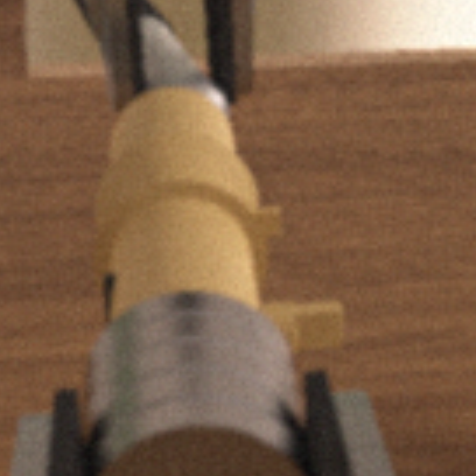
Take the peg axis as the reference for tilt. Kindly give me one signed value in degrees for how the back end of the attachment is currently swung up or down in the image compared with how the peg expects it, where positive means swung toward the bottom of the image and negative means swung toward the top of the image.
+6°
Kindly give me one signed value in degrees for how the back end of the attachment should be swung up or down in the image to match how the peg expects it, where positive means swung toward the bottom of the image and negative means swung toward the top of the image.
-6°
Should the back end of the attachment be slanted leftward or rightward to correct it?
It should be slanted rightward.
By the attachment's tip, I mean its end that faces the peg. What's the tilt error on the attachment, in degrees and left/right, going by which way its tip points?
7° right
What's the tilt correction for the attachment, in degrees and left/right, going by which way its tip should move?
7° left
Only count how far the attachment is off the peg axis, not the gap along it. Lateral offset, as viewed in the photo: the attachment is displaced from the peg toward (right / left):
Left
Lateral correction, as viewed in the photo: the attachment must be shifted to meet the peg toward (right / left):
Right
